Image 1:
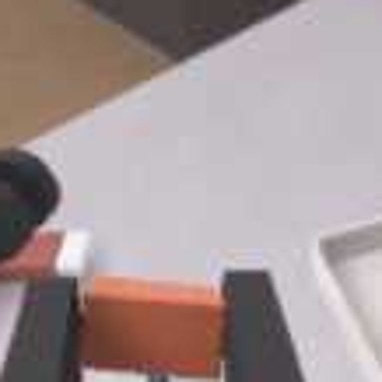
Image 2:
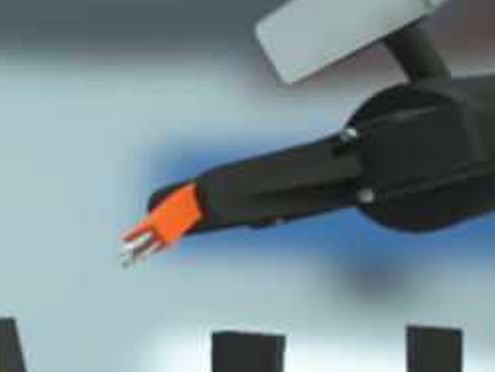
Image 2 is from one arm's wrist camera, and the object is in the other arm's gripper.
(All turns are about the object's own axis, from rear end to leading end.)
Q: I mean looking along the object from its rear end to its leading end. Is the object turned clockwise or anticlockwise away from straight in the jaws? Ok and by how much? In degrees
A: 7° clockwise
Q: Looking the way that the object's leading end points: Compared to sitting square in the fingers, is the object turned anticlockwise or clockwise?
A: clockwise
